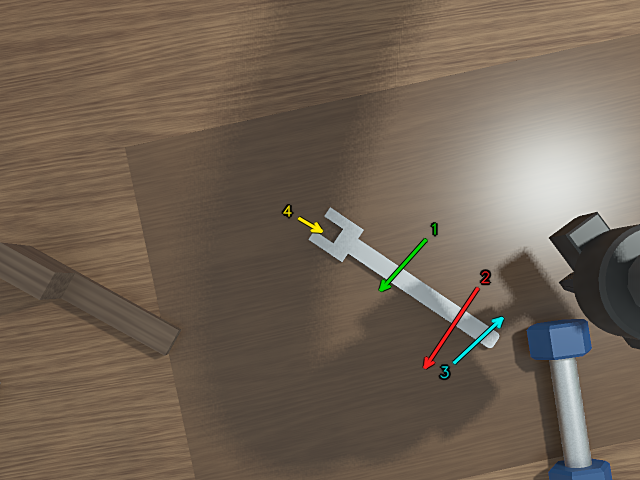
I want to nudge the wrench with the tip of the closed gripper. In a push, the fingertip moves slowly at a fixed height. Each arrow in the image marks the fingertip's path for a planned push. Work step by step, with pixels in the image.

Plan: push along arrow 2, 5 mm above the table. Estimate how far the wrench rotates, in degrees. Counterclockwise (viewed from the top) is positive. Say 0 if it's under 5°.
Center of mass: (398, 277)
Path: (477, 288) to (425, 367)
Looking along the push, its line passes 68 mm left of the center of mass.
Pushing on the left turns it clockwise.
Answer: -32
